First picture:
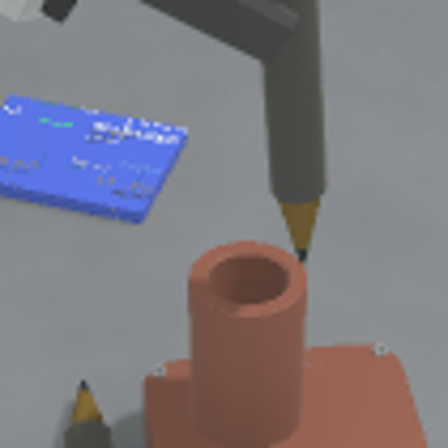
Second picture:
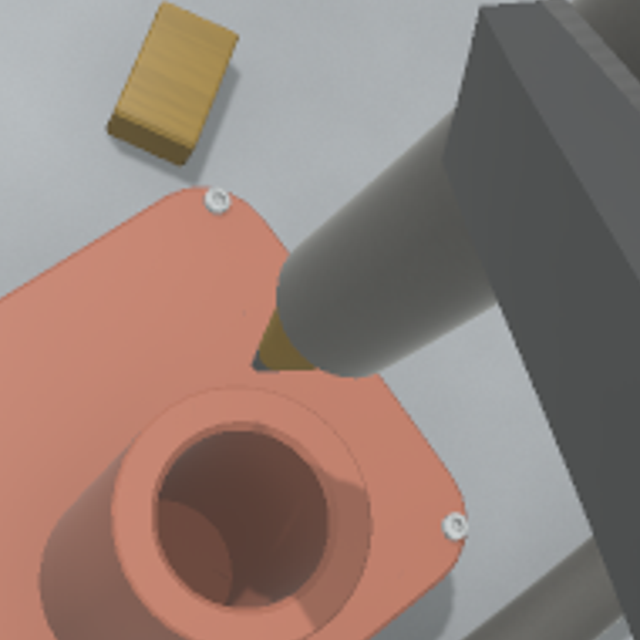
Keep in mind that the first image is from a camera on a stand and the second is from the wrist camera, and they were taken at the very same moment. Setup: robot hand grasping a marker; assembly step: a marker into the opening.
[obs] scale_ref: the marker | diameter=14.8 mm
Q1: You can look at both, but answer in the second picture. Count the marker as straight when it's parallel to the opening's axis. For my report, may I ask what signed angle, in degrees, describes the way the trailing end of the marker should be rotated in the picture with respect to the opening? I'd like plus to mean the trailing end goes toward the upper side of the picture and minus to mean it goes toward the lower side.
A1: +4°
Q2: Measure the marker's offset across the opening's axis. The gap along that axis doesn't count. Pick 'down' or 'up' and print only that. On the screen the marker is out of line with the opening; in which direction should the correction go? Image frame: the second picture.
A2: down
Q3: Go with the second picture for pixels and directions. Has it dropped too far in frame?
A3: No
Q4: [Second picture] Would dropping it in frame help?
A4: Yes
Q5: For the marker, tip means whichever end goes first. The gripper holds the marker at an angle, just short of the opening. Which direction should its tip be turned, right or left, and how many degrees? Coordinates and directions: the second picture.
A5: Right, 2 degrees
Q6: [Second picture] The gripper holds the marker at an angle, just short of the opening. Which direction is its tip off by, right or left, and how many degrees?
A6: Left, 2 degrees
